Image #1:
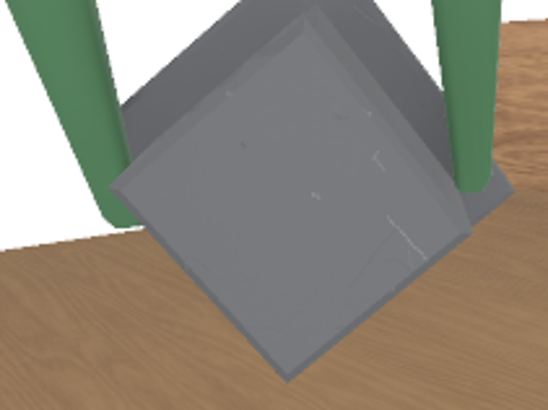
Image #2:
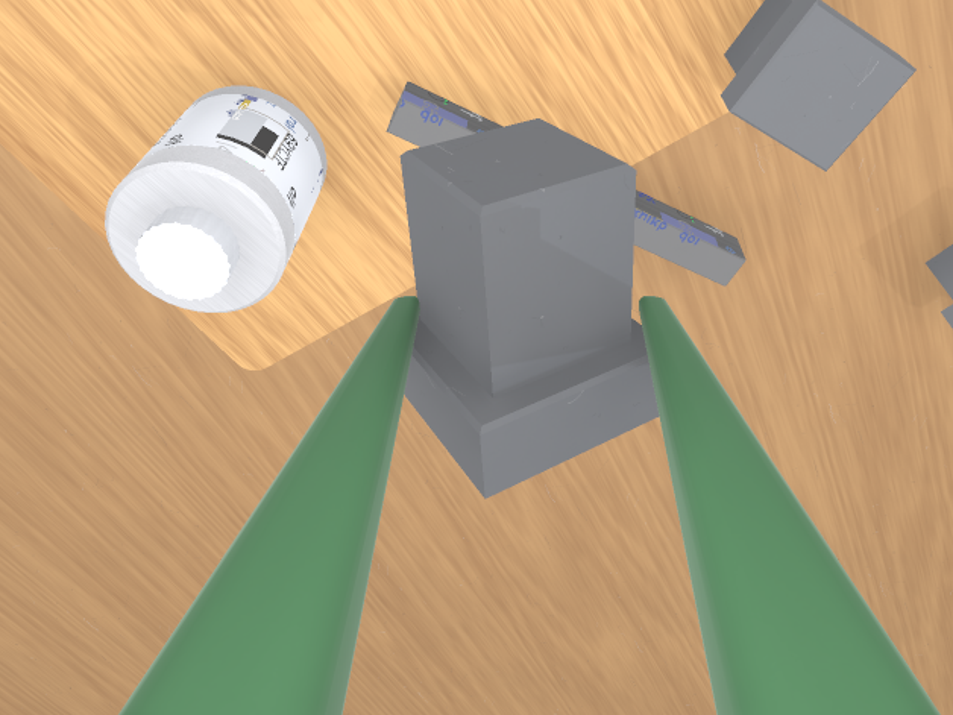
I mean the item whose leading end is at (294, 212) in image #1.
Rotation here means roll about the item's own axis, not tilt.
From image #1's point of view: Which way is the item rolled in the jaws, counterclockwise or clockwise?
Counterclockwise

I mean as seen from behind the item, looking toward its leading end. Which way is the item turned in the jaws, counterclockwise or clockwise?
Clockwise
